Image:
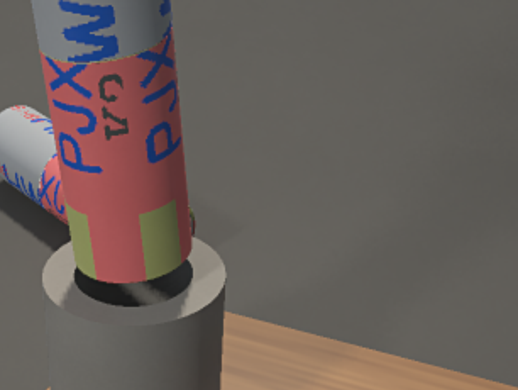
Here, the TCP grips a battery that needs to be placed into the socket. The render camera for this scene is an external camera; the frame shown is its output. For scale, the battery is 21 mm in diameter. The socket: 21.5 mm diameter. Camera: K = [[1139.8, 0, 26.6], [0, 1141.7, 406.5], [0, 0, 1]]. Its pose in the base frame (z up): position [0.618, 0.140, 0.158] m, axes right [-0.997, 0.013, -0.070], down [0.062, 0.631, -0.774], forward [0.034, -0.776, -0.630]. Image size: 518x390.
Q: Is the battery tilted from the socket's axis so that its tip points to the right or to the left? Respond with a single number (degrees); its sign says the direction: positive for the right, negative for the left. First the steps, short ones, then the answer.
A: Tip at (133, 251)
30 mm back along its center line: (112, 93)
If it were straight, that would be at (131, 91)
The difference has a component of 18.3 px to the left
At about 6.22 px/mm, that's 18.3 / 6.22 = 2.9 mm
Its rear end leans asin(2.9 / 30) = 6° that way, so its tip points to the right
Final answer: 6
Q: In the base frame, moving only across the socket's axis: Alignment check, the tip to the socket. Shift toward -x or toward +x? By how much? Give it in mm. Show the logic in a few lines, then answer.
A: Move to the right ≈ 0.0 mm, along [-1.00, 0.08, 0.00]
Move further from the camera ≈ 0.0 mm, along [-0.08, -1.00, 0.00]
x: 0.0 × -1.0 + 0.0 × -0.08 = 0.0 mm
Final answer: 0.0 mm
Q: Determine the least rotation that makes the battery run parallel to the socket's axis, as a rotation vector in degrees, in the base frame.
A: [0, -6, 0]
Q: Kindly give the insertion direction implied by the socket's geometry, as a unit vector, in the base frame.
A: [0.00, 0.00, -1.00]
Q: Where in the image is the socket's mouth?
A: (133, 273)
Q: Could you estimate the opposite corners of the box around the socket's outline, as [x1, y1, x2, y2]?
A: [74, 241, 193, 306]
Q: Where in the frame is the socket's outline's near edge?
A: (133, 306)
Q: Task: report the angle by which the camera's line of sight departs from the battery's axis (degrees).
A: 58 degrees
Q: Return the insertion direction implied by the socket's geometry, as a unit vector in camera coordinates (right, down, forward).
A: [0.07, 0.77, 0.63]
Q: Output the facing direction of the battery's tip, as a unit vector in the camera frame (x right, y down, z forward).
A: [0.17, 0.76, 0.62]
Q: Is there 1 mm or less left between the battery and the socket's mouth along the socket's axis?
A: no
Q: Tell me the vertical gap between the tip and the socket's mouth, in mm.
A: 4.5 mm
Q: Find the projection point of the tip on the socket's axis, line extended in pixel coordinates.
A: (132, 251)
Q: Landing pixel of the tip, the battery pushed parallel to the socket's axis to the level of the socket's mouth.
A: (133, 273)
